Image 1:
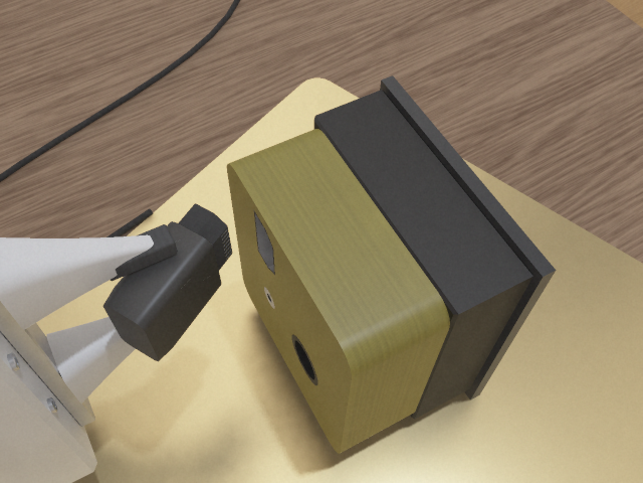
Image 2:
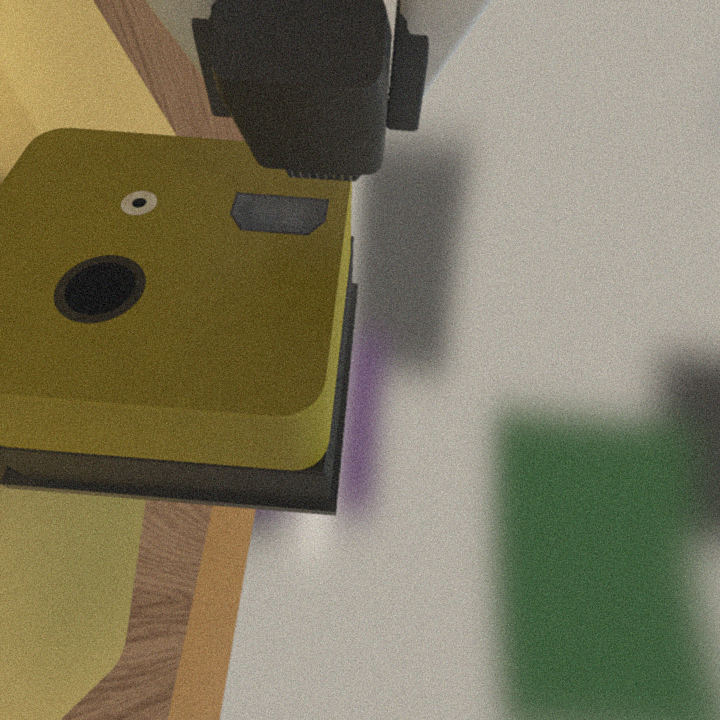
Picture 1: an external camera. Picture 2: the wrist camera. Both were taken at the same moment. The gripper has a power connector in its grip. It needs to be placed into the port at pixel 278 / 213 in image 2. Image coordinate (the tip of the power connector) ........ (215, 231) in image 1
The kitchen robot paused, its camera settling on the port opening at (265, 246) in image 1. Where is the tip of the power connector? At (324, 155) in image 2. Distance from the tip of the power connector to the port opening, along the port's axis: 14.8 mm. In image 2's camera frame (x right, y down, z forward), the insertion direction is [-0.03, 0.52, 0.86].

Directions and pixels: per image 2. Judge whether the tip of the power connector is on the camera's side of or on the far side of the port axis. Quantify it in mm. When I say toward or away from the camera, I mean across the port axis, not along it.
Far side, 3.2 mm

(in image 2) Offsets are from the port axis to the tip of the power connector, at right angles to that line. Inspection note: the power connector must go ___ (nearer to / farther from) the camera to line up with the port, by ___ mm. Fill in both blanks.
Nearer to, 3.2 mm

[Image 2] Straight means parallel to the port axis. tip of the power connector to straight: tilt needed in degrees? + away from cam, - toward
-30°

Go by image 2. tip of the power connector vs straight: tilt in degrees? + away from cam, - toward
+30°

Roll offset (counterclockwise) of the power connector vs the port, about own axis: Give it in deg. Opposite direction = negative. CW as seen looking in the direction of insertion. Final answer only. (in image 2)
0

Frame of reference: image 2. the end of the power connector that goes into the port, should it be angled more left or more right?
left

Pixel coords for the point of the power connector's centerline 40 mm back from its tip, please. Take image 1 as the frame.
(138, 325)

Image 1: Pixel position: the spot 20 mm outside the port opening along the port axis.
(212, 269)

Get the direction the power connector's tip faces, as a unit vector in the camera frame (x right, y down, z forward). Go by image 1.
[0.52, -0.72, 0.46]

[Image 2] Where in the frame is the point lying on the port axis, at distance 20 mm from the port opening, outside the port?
(269, 147)

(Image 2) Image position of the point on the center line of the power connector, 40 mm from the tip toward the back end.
(301, 48)

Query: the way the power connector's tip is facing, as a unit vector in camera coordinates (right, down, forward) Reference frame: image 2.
[0.02, 0.01, 1.00]

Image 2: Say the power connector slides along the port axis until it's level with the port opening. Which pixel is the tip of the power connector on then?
(326, 202)

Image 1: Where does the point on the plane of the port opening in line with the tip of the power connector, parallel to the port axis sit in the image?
(255, 214)

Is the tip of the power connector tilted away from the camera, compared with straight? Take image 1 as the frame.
Yes

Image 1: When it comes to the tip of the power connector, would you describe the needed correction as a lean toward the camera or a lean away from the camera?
Toward
